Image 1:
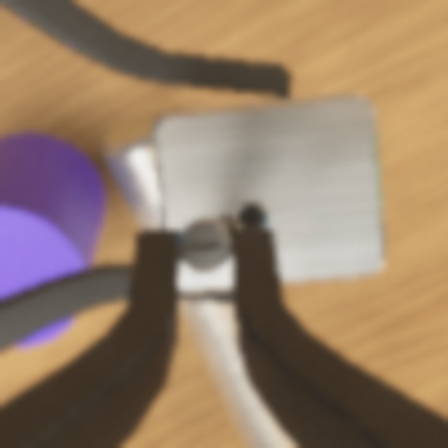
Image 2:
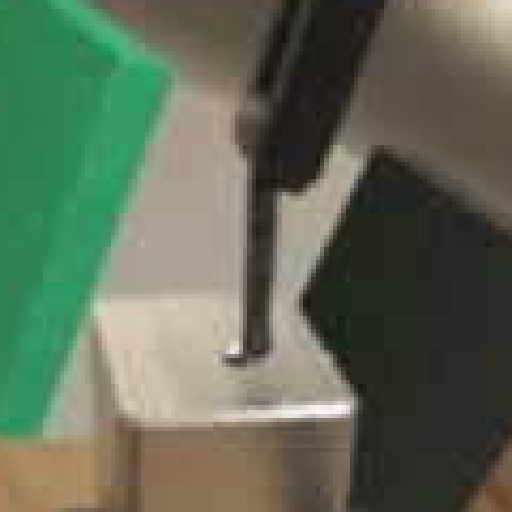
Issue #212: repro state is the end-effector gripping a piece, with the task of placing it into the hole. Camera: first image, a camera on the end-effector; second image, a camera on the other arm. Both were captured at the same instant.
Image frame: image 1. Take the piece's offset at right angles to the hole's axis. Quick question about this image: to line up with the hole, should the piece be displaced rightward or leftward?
It should be displaced rightward.

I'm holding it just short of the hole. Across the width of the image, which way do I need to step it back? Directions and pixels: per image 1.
To the right.

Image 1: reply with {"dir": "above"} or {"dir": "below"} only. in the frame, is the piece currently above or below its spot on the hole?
{"dir": "below"}

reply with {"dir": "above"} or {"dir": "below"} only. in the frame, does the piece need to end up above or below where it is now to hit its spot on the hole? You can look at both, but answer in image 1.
{"dir": "above"}

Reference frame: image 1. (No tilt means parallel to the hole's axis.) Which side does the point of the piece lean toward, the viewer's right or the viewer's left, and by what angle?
The viewer's right, 4.1°
